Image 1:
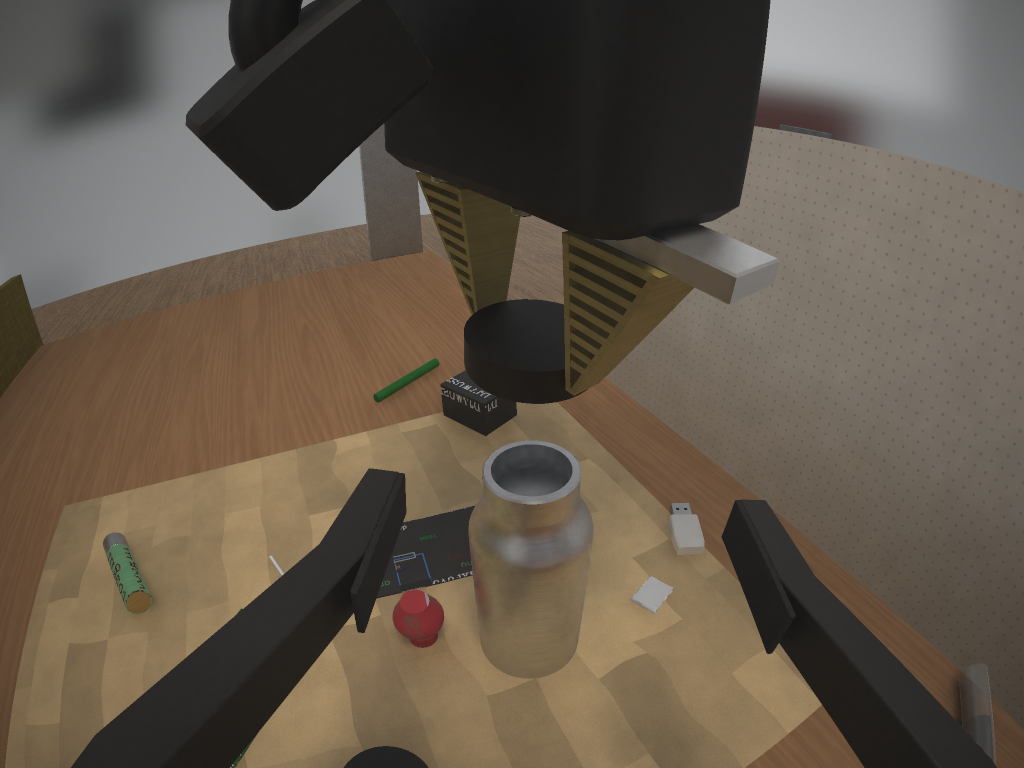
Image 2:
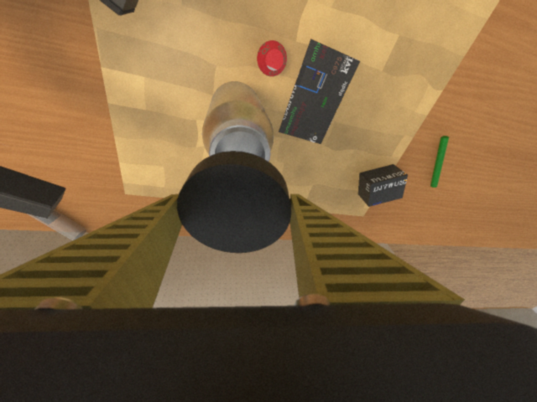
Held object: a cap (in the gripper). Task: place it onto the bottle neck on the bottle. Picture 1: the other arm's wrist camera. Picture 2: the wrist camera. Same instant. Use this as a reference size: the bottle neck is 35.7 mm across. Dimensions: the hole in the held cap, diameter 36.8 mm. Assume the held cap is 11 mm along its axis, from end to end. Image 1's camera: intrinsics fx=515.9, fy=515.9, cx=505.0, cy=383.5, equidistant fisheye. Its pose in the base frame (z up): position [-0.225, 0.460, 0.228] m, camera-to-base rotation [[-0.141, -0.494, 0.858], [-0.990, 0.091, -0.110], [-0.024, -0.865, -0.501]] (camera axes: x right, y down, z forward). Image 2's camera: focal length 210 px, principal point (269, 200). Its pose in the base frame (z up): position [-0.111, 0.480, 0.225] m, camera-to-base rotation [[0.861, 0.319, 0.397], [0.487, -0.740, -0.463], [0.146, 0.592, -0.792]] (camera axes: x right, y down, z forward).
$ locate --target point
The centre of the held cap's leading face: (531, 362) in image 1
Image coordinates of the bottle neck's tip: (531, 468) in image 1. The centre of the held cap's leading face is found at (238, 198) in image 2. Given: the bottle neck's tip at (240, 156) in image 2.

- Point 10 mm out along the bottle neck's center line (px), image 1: (531, 446)
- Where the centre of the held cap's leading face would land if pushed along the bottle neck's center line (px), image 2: (235, 153)

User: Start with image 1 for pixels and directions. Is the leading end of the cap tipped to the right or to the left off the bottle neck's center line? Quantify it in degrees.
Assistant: 3° left
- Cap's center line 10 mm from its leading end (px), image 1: (533, 334)
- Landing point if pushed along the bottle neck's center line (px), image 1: (531, 474)
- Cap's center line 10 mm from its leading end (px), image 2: (235, 213)
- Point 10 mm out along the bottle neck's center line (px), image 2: (241, 164)

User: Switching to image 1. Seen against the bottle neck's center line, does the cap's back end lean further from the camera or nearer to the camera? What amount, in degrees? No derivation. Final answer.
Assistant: 6° nearer

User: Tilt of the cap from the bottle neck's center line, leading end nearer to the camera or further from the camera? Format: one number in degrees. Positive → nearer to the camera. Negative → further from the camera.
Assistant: -6

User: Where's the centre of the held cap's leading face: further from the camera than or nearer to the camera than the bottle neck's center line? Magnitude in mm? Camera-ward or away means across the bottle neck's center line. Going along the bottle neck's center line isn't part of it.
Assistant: 3 mm nearer

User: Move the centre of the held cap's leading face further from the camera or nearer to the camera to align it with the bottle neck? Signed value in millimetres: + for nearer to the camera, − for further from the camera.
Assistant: -3
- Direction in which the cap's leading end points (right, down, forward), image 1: [-0.03, 0.80, 0.59]
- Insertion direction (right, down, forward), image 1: [0.02, 0.86, 0.50]

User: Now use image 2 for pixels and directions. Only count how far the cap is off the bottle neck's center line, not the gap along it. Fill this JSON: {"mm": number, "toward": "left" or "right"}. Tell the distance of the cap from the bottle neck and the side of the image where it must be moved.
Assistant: {"mm": 2, "toward": "right"}
